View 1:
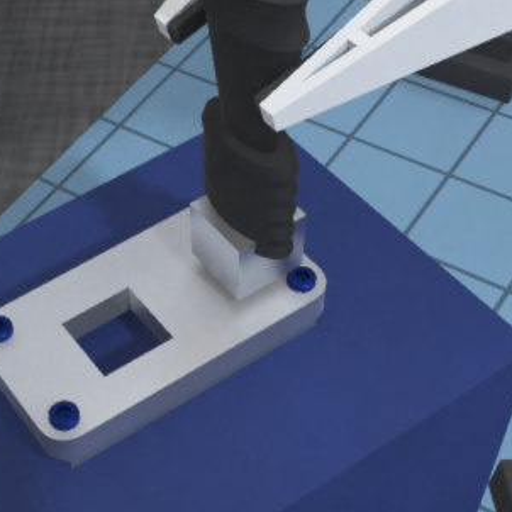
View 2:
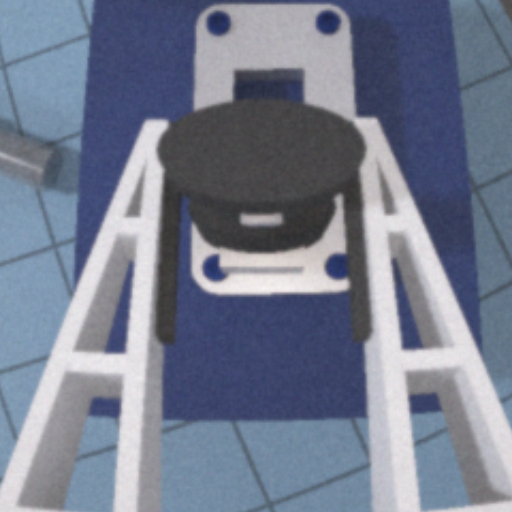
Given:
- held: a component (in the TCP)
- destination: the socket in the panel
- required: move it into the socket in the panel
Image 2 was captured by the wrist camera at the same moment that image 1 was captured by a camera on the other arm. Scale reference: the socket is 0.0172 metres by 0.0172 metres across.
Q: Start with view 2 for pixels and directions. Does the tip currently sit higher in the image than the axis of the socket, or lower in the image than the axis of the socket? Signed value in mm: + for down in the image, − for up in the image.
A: 32
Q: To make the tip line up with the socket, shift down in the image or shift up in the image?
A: Up
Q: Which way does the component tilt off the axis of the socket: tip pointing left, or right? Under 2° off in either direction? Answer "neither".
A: neither
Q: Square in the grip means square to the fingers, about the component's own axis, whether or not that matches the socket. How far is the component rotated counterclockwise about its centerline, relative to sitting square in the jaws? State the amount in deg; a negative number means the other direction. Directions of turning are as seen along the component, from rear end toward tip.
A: 0.0
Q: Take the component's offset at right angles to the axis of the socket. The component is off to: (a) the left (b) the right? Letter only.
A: a
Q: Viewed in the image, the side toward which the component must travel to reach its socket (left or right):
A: Right
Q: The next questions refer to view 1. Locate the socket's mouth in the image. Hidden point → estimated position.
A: (116, 330)
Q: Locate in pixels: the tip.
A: (246, 260)
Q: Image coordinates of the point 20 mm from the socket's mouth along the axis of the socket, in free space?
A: (109, 268)
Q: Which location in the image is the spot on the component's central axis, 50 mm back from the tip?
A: (250, 79)
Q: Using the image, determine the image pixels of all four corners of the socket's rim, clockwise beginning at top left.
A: (61, 323), (128, 287), (173, 337), (104, 377)
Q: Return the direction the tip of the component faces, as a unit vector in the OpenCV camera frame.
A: [0.09, 0.63, 0.77]
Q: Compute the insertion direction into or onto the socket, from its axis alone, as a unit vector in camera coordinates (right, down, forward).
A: [0.09, 0.63, 0.77]
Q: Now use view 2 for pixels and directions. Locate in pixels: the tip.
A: (262, 237)
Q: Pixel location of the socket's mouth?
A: (269, 102)
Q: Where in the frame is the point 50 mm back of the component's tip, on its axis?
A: (261, 190)
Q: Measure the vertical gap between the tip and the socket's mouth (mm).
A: 2 mm
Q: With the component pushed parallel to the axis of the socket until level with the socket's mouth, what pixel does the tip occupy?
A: (262, 238)
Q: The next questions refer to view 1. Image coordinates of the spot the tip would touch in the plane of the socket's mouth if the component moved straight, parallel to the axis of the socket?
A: (246, 267)
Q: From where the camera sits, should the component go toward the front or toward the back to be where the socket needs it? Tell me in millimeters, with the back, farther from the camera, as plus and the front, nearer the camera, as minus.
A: -16 mm
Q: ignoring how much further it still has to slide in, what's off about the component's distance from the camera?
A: it's too far
